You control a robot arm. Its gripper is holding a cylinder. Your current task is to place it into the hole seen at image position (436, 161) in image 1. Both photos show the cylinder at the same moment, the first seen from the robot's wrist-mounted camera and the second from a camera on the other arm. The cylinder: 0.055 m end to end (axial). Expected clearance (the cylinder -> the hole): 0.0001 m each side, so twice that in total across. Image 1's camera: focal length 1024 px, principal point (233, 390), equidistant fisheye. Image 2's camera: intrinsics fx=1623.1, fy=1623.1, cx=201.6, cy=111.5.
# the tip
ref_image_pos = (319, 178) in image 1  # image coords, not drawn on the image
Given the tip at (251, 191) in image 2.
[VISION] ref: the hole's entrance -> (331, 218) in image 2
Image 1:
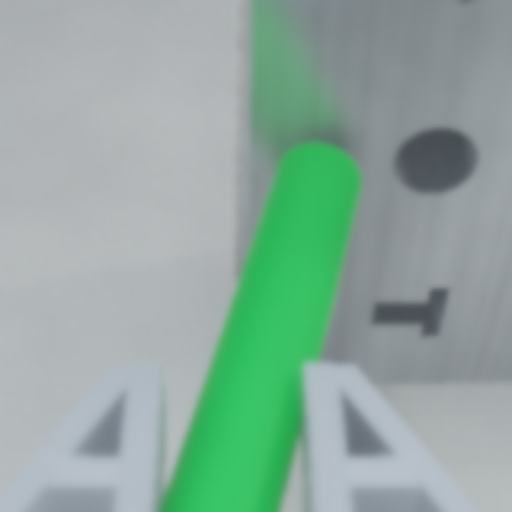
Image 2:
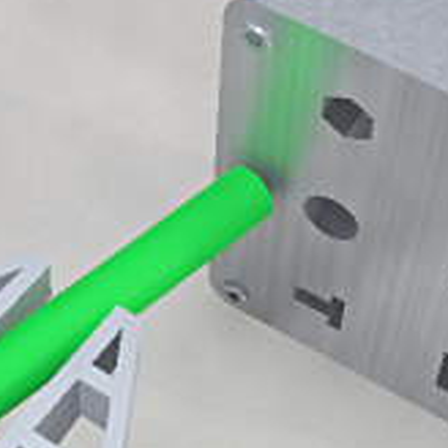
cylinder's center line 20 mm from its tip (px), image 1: (279, 313)
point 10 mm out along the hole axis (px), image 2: (296, 269)
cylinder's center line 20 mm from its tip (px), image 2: (148, 267)
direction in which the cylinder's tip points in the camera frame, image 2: [0.72, -0.50, 0.47]
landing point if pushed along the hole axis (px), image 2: (256, 184)
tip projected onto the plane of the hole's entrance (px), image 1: (318, 169)
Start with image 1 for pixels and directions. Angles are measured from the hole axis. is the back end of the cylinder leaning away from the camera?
no
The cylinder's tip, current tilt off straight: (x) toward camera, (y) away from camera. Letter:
y
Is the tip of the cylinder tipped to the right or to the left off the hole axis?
right
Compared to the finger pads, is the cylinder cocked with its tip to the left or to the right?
right
